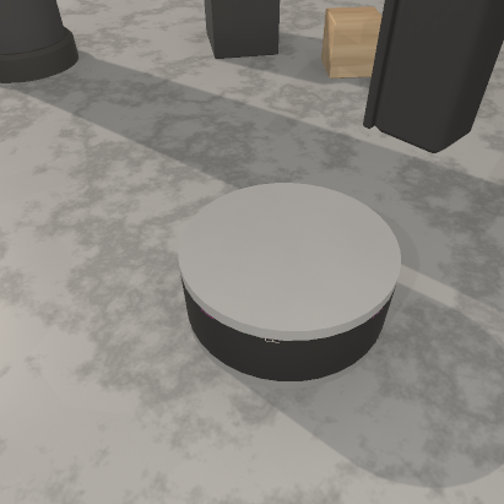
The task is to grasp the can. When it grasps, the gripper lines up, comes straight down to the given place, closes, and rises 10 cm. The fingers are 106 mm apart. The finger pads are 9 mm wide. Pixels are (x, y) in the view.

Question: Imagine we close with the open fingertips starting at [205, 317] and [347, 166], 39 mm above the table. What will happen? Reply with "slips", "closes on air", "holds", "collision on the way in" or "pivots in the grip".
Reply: closes on air
